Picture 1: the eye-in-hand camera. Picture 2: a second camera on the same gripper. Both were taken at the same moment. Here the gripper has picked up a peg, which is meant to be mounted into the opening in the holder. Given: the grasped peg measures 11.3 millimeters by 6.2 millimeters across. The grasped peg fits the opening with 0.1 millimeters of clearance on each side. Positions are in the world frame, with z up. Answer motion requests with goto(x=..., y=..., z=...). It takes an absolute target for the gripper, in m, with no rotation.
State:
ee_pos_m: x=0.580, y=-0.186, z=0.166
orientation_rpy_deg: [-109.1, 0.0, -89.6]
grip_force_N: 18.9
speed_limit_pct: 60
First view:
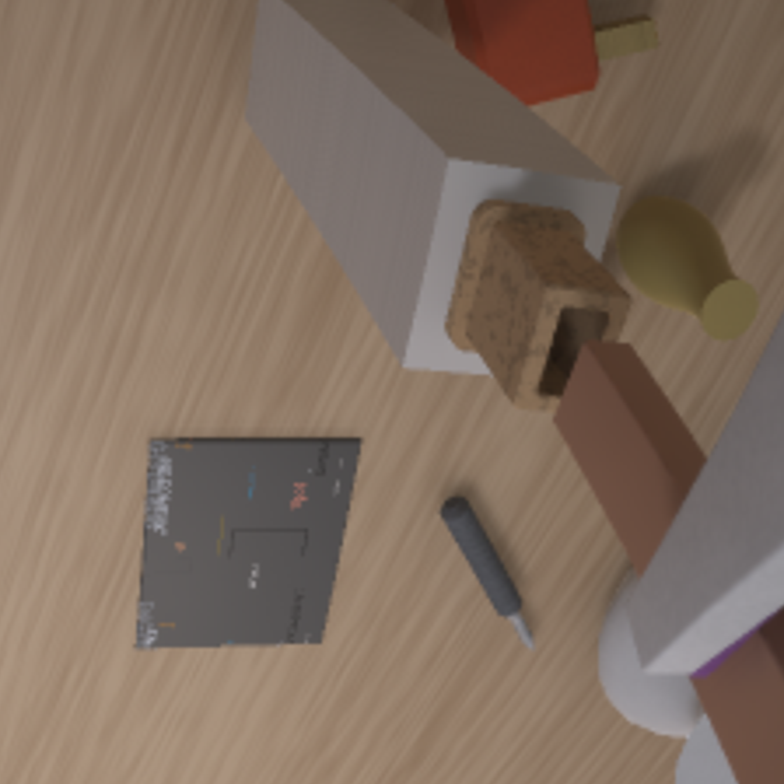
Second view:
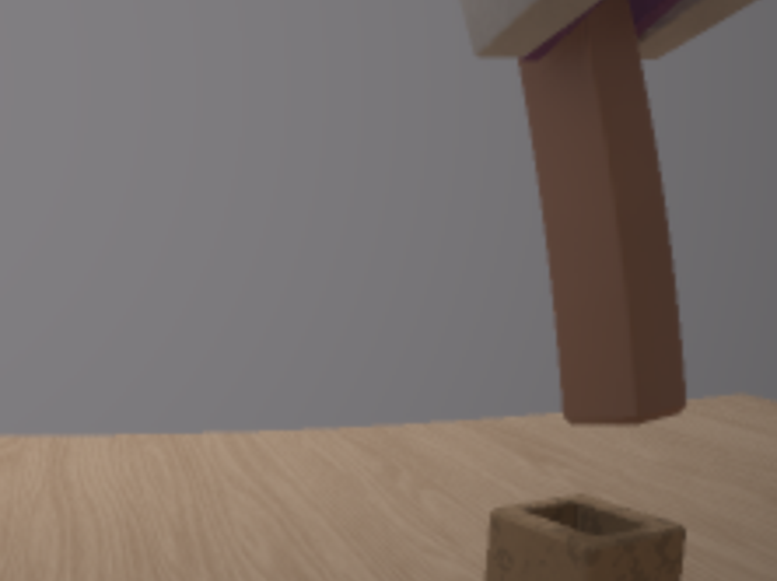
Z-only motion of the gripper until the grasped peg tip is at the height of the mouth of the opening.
goto(x=0.580, y=-0.186, z=0.157)

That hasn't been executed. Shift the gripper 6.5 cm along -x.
goto(x=0.515, y=-0.186, z=0.166)
